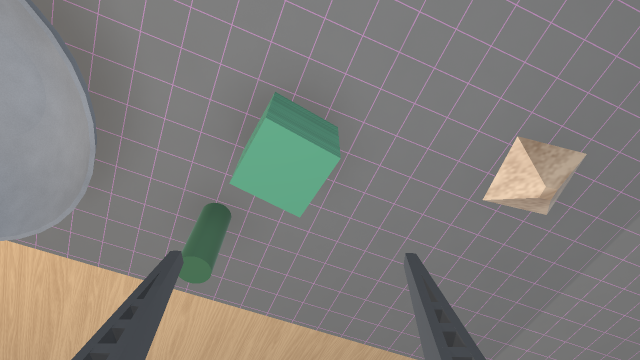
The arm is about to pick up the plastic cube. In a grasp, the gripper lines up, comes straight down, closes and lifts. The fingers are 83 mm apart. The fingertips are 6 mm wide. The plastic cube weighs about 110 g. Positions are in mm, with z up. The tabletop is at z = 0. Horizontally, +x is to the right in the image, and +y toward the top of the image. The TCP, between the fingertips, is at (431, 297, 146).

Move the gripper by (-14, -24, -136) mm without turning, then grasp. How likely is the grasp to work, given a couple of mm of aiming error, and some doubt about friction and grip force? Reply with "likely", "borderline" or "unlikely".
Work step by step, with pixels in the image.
Open fingertips: (229, 155) and (346, 156)
Their height above the table: 11 mm
Way in: clear.
The fingers overlap it by 39 mm from their tips.
Width at the pads: 61 mm
Once gripped, the pads press on it about 15° from head-on.
Weight: about 110 g
Center of mass: (287, 153), 11 mm horizontally from the middle of where it's gripped
The pads can hold that.
Answer: likely

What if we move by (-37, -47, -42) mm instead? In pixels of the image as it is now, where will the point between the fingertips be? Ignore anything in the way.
(231, 274)

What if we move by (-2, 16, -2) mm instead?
(286, 219)

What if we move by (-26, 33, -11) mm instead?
(220, 165)
